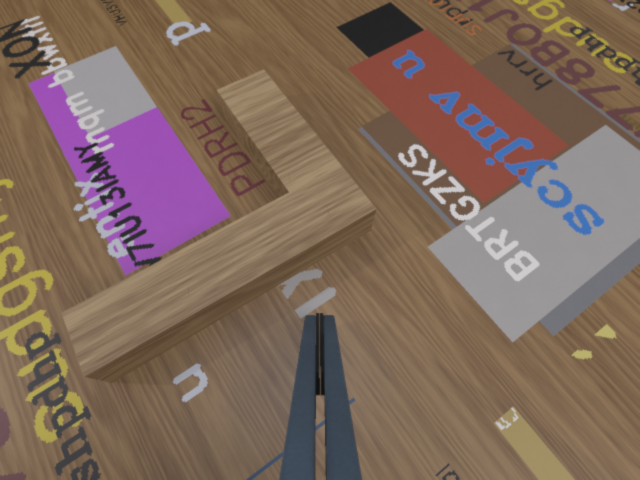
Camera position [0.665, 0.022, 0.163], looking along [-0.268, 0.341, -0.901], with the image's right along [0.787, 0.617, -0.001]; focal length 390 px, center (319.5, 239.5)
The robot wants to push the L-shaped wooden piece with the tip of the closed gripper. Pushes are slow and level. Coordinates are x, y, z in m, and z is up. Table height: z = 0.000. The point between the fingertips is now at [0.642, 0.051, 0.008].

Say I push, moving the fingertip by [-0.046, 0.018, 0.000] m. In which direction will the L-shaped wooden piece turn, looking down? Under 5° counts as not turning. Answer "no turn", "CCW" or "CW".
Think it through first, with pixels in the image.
The push goes from [319, 323] to [262, 229].
In the image, it goes mostly up.
The center of mass is at [251, 215].
The push's line passes through the center of mass.
Pushing up, through the center of mass, slides it with almost no turn.
Answer: no turn
